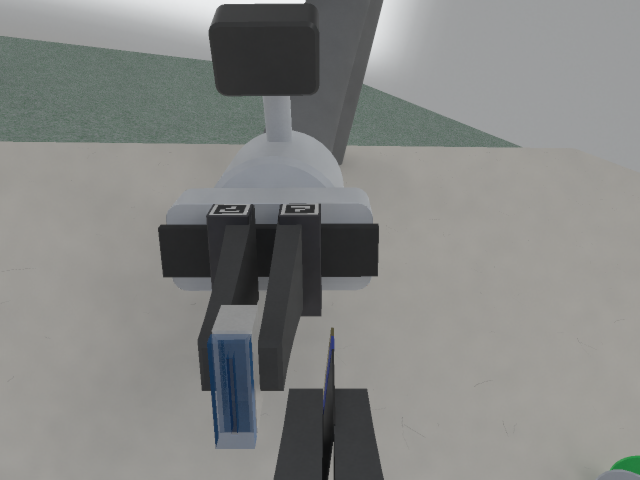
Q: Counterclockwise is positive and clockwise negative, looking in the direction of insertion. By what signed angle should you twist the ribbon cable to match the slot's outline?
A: +6°
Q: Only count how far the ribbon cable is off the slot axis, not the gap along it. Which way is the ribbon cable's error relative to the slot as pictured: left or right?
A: Right
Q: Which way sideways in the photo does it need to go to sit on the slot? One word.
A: left
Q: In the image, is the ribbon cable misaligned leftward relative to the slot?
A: No
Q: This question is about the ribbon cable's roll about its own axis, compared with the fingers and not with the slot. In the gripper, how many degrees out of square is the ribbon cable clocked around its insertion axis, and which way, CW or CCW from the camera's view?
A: 6° CW
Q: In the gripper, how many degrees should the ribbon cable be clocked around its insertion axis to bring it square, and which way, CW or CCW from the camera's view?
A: 6° CCW
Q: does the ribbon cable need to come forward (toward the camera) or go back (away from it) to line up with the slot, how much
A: back, 16.8 mm
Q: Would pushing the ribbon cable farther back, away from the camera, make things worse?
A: No
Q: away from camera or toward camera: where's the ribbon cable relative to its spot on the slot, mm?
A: toward camera, 16.8 mm
